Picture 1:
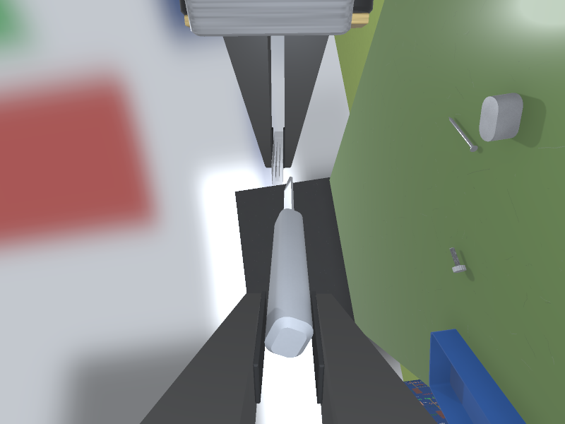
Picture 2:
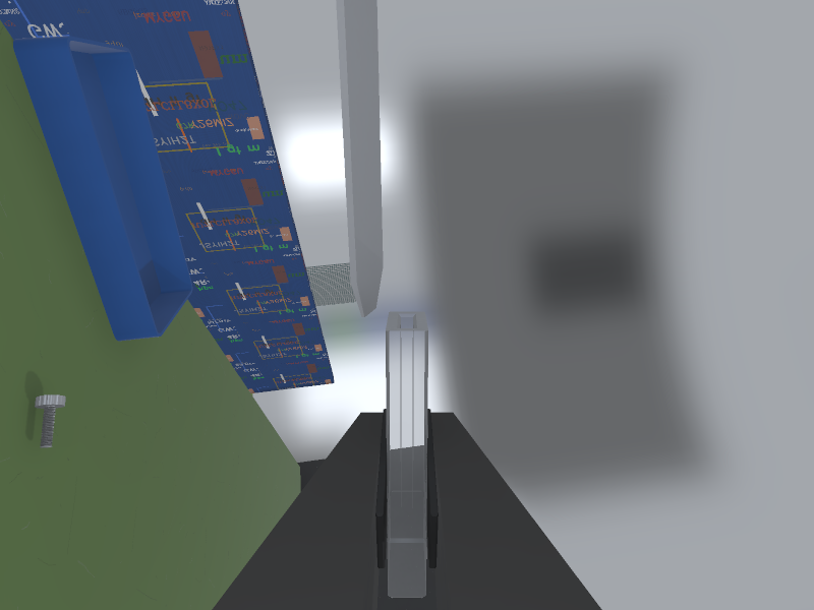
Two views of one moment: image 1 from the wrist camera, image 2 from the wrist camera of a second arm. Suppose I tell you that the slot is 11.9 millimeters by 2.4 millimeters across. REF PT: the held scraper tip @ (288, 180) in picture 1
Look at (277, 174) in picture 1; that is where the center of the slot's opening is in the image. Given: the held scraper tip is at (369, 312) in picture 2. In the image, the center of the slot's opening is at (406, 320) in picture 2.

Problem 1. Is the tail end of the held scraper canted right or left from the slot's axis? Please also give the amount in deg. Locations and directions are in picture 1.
0 degrees

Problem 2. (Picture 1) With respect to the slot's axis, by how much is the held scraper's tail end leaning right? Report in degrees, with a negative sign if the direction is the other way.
0

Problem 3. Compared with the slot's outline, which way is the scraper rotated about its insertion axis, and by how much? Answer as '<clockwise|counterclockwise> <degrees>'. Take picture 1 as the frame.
clockwise 24

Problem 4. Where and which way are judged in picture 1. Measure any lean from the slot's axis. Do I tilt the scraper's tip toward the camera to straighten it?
Yes.

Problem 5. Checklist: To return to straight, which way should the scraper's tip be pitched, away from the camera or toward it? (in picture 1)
The tip should be pitched 13° toward the camera.

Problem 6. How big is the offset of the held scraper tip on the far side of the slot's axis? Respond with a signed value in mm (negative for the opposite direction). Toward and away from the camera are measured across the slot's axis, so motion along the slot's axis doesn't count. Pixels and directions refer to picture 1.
+4

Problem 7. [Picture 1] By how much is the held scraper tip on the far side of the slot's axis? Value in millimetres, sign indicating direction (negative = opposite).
+4

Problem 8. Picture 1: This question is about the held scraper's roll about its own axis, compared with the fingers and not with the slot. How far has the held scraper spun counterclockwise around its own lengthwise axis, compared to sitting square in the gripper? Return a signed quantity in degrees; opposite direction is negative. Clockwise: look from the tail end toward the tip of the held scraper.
-24
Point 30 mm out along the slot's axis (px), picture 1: (275, 199)
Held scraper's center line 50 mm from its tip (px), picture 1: (288, 209)
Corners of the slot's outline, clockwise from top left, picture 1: (275, 166), (278, 166), (279, 181), (275, 181)
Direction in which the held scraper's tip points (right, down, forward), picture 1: [0.02, -0.40, 0.92]
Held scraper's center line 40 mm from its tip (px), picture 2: (361, 92)
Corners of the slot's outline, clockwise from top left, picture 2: (401, 314), (412, 314), (413, 327), (400, 327)
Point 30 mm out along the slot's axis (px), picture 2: (406, 156)
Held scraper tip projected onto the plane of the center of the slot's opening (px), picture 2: (369, 315)
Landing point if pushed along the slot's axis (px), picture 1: (288, 179)

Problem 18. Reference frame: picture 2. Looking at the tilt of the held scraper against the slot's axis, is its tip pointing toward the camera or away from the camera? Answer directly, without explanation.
Away
